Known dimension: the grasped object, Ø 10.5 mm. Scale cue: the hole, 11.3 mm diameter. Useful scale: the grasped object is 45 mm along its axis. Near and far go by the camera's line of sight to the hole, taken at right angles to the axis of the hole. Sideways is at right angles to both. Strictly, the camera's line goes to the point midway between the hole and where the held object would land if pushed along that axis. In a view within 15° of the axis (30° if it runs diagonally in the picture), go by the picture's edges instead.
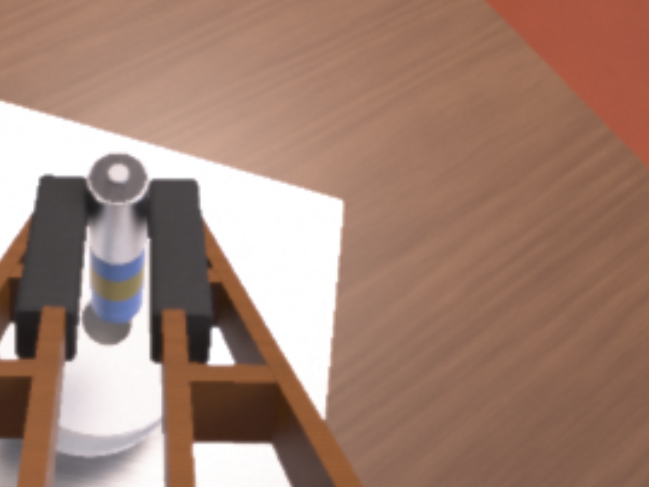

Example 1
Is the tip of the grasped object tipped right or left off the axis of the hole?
Right
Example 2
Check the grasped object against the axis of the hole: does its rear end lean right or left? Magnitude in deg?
10° left
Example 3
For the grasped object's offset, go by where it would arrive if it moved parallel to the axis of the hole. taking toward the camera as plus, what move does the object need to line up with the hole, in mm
-3.7 mm
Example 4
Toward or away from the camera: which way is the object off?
Toward the camera
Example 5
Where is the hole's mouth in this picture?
(107, 319)
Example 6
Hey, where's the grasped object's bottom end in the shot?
(116, 298)
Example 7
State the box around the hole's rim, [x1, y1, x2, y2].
[81, 293, 133, 345]
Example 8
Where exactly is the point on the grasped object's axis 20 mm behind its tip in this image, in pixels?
(117, 248)
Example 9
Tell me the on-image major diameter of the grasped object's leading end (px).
51
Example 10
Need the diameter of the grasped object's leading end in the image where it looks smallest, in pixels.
49
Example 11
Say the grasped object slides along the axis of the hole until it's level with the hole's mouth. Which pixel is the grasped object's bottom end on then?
(100, 335)
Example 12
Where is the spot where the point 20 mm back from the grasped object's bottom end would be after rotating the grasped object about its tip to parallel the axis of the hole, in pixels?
(134, 257)
